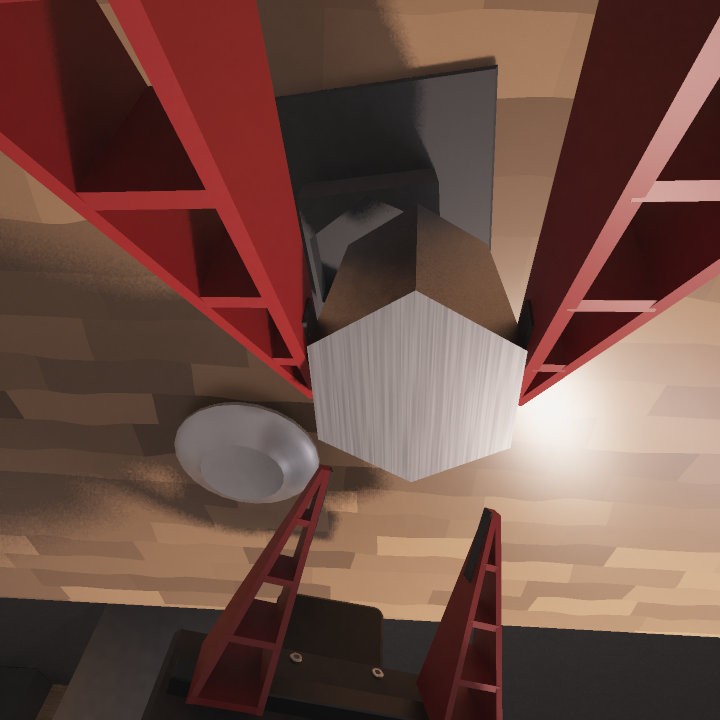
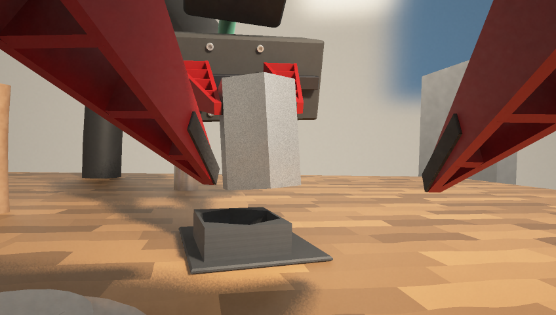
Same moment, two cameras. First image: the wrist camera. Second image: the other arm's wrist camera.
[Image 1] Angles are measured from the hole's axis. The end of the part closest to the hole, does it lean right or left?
It leans right.
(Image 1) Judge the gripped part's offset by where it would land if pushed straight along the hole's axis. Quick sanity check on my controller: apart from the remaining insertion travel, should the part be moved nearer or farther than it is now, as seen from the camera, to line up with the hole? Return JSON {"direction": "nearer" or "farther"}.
{"direction": "farther"}
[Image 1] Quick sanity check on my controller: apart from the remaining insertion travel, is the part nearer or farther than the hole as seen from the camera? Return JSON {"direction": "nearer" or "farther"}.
{"direction": "nearer"}
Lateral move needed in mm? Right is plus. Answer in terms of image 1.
-11 mm
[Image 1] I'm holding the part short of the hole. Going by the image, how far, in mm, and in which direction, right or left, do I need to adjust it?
11 mm, left
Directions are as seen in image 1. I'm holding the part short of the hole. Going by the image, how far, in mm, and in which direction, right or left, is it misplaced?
11 mm, right
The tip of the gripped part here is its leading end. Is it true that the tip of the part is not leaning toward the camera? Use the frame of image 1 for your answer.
Yes
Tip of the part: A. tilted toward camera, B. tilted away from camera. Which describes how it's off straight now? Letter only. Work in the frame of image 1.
B
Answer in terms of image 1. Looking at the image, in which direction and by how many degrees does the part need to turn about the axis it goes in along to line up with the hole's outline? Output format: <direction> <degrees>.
counterclockwise 5
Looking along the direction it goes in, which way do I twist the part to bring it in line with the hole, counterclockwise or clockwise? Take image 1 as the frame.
Twist it 5° counterclockwise.
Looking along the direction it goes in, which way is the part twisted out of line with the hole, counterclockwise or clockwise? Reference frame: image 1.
It's twisted 5° clockwise out of line.
